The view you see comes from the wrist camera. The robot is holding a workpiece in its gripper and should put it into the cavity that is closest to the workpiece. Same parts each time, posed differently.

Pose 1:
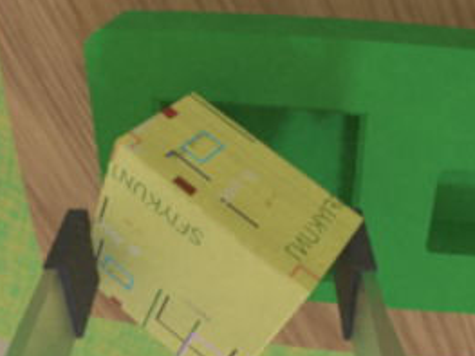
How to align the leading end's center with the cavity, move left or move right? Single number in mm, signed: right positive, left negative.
2.6
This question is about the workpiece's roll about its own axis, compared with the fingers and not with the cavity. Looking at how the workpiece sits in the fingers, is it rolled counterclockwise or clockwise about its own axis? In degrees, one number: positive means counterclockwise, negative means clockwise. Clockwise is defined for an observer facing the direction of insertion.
-25
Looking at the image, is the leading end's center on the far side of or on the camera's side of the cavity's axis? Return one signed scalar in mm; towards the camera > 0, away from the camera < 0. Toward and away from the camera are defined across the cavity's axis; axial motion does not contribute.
0.6
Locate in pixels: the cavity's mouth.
[256, 197]
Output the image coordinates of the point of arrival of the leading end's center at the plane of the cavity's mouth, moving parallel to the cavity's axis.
[248, 192]
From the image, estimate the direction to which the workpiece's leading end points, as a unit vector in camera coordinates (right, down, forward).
[0.51, -0.42, 0.75]

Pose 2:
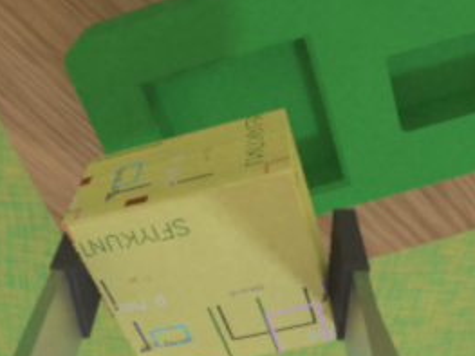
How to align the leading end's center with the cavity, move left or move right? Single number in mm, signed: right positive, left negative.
8.8
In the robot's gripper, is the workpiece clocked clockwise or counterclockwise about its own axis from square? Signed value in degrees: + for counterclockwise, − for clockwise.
16
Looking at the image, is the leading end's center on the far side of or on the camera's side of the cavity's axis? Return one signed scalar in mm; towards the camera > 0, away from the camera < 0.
-1.5
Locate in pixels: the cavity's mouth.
[246, 137]
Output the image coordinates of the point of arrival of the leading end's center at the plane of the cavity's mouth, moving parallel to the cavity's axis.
[221, 140]
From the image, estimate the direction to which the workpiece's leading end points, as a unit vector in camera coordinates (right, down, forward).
[0.00, -0.47, 0.88]

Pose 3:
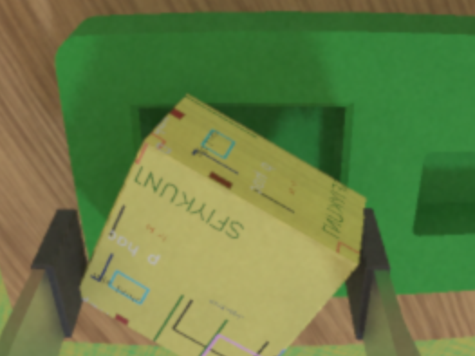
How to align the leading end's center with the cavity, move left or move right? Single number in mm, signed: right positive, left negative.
2.9
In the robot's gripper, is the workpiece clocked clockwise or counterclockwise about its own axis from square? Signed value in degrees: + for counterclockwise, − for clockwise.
-28
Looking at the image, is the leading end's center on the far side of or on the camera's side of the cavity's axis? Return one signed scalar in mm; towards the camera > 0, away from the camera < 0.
-1.6
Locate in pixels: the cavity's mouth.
[243, 198]
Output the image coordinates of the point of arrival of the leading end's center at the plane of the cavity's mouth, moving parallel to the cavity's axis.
[233, 202]
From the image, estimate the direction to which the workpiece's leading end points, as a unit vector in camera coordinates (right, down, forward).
[0.22, -0.41, 0.88]

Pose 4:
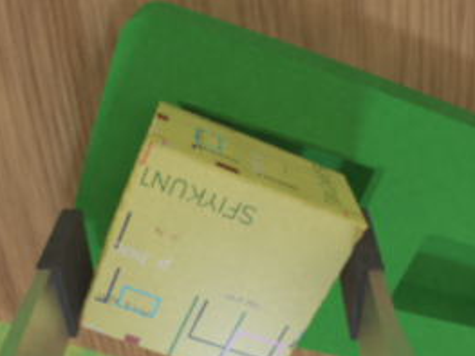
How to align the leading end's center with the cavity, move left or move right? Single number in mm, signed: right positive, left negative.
9.4
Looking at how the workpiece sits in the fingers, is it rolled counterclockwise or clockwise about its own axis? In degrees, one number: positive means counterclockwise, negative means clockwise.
-25
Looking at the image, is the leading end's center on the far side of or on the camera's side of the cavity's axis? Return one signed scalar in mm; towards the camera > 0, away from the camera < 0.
3.3
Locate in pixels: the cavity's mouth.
[248, 227]
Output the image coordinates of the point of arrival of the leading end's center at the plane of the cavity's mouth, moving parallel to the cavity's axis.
[215, 217]
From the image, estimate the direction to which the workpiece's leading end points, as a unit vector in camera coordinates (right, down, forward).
[-0.05, -0.35, 0.94]

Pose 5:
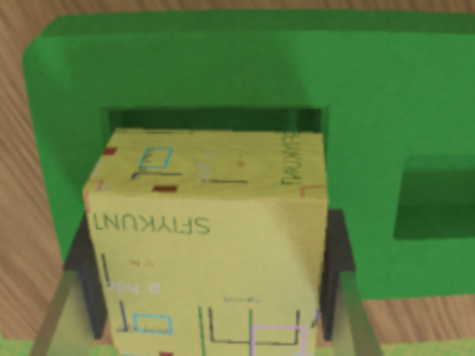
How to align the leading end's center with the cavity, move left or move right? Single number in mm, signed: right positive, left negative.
-1.4
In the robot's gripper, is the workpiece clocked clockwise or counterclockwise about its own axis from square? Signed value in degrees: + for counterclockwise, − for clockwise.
0
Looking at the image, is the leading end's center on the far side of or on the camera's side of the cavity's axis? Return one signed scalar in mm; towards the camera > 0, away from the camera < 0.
-2.3
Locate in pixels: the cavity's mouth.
[216, 202]
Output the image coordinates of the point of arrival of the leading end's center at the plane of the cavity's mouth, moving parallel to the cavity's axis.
[221, 209]
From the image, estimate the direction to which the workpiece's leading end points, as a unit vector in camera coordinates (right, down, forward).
[0.06, -0.48, 0.87]

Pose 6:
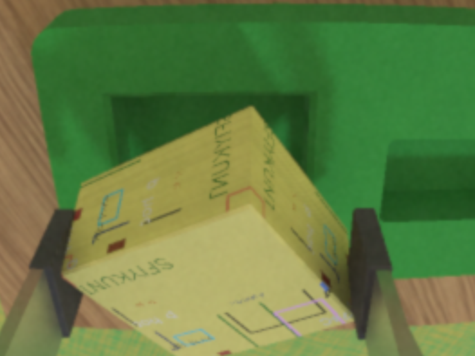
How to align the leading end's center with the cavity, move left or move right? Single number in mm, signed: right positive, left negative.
-2.3
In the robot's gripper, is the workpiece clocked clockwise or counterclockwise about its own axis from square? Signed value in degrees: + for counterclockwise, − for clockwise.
30
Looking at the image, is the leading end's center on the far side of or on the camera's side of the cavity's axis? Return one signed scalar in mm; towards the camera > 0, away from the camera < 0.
2.9
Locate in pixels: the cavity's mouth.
[212, 184]
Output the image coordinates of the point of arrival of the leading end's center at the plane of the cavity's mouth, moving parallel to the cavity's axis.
[220, 177]
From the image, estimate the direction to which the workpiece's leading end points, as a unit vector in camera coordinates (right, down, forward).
[0.02, -0.69, 0.72]
